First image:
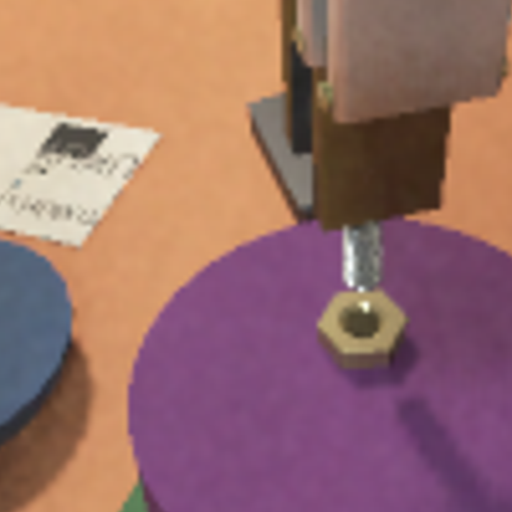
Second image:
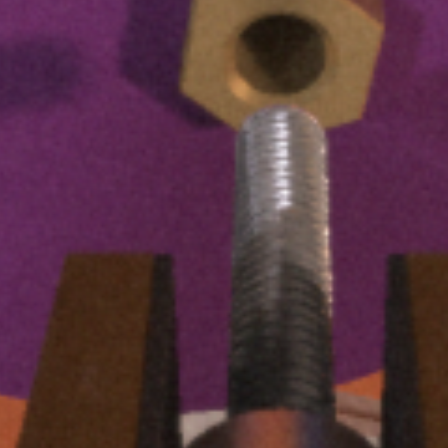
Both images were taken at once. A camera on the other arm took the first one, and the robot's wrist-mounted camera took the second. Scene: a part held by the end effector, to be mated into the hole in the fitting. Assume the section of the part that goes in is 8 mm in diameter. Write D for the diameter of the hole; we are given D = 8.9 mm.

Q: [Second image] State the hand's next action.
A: It's lined up and straight, so push it straight in.
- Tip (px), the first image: (362, 279)
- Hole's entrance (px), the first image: (362, 320)
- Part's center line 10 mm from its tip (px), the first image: (362, 247)
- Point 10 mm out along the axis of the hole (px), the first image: (362, 290)
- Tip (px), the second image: (281, 140)
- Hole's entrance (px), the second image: (280, 61)
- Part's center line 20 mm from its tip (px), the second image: (281, 282)
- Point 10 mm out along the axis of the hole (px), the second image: (280, 119)
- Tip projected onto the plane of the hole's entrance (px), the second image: (280, 60)
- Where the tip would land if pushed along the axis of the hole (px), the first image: (361, 320)
